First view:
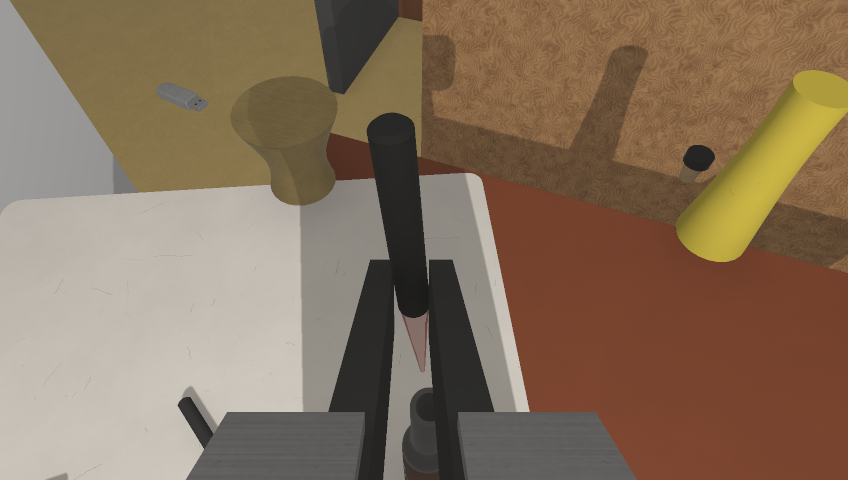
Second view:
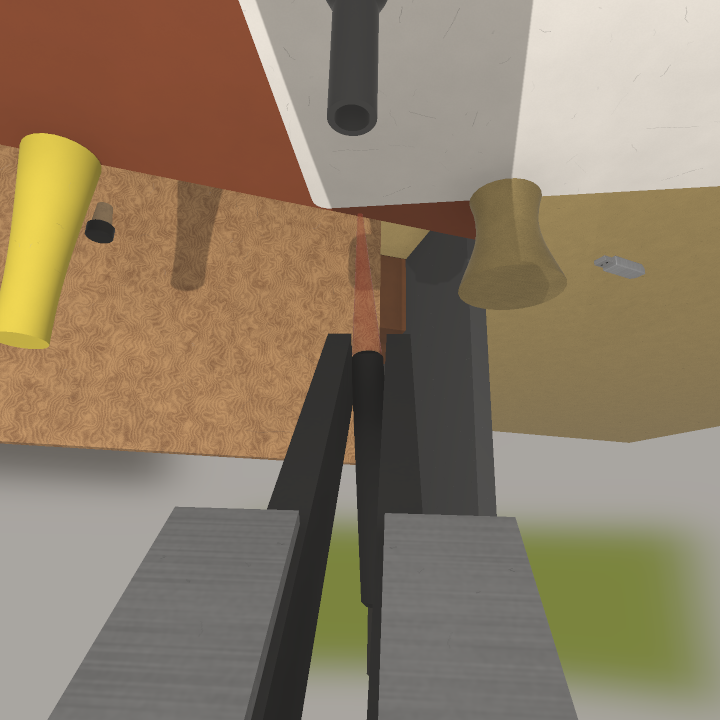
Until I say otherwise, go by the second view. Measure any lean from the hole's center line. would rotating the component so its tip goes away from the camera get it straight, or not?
yes
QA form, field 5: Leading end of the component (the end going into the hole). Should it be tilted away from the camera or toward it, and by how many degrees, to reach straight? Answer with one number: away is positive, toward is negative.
2°
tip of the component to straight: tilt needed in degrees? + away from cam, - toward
+2°
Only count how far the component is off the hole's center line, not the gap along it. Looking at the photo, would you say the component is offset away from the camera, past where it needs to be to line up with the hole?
Yes
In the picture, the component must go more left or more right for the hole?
More left
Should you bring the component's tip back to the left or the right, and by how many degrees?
The right, 4°
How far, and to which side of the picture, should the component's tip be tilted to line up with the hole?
4° to the right
